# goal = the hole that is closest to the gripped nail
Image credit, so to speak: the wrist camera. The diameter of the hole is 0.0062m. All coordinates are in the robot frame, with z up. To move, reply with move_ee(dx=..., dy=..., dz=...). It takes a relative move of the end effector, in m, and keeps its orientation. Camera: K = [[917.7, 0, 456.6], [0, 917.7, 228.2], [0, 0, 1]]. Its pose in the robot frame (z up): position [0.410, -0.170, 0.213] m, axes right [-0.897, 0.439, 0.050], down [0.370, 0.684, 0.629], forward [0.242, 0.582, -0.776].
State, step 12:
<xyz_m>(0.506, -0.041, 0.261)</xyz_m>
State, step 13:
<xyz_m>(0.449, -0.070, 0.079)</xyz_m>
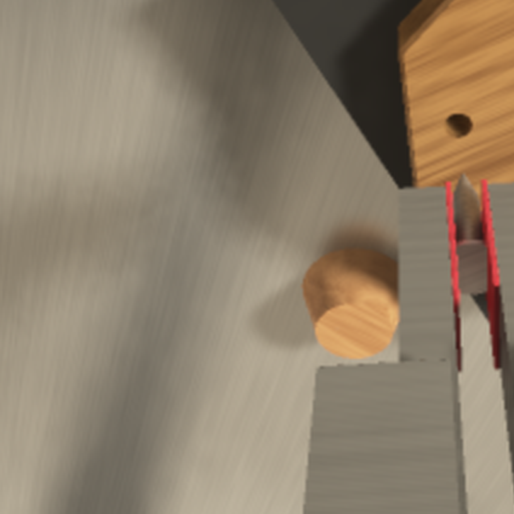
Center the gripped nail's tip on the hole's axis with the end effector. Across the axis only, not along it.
move_ee(dx=0.000, dy=0.000, dz=0.000)
